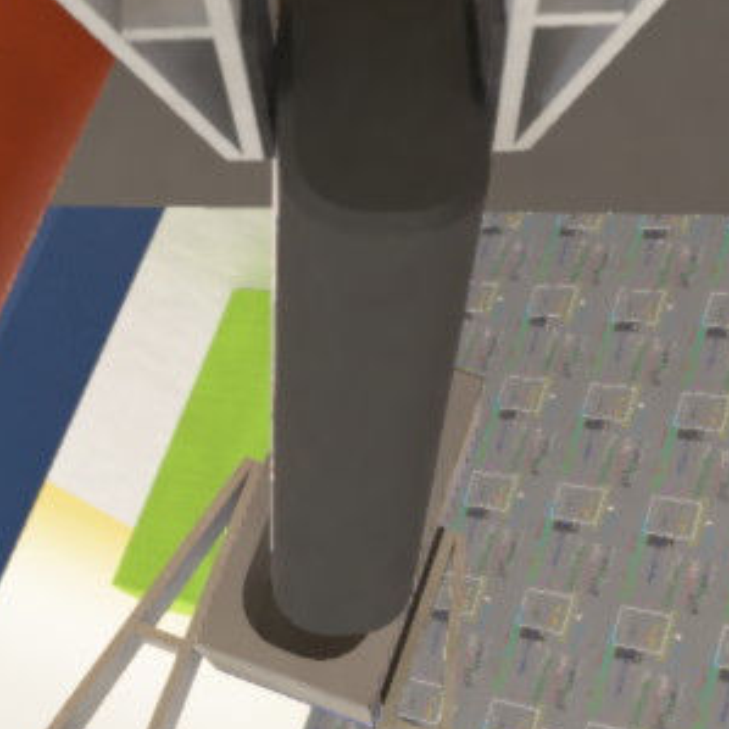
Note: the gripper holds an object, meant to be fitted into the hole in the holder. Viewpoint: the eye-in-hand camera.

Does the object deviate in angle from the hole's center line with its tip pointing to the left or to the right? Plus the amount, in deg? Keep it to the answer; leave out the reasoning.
left, 4°

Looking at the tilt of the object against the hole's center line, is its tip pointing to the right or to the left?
left

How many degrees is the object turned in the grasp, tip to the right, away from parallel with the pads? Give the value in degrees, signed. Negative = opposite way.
-4

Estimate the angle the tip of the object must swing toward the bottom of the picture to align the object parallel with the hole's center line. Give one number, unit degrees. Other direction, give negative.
-13

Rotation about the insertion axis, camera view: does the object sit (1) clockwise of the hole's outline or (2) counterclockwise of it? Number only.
2

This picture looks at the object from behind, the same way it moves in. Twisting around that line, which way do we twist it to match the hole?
Clockwise.

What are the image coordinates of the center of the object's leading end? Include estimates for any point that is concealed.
[339, 486]

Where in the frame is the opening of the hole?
[343, 507]

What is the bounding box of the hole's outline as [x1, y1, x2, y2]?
[243, 363, 439, 660]

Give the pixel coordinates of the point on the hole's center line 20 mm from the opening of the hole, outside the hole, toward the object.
[337, 473]

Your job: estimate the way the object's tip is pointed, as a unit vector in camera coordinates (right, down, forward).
[-0.07, 0.60, 0.80]

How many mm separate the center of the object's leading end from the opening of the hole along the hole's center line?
Unclear from nearly end-on: probably 0 to 19 mm. A side view would settle it.

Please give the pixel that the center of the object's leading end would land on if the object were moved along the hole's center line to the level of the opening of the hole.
[343, 510]
